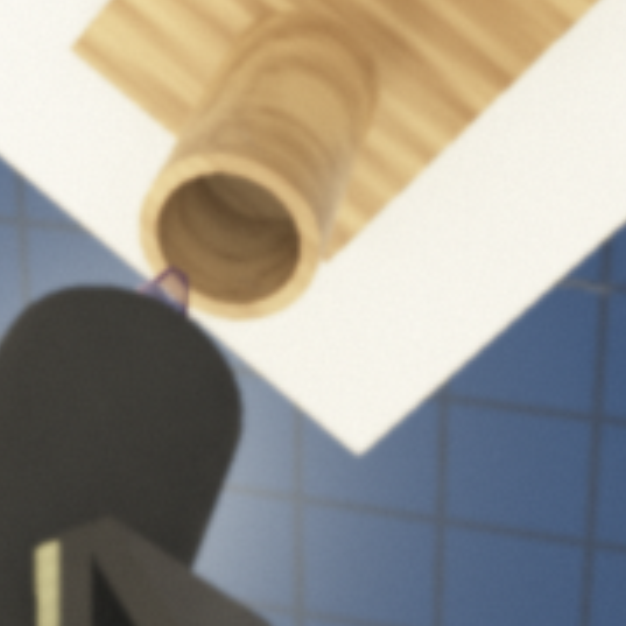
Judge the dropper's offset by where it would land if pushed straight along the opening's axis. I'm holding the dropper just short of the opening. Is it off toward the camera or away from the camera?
It's off away from the camera.
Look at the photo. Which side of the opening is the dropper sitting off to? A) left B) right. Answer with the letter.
A
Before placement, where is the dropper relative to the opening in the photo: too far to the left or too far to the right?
It's too far to the left.
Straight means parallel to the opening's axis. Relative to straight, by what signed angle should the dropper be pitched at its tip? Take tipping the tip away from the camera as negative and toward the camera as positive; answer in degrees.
-2°
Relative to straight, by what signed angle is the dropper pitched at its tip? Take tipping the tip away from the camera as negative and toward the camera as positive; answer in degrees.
+2°
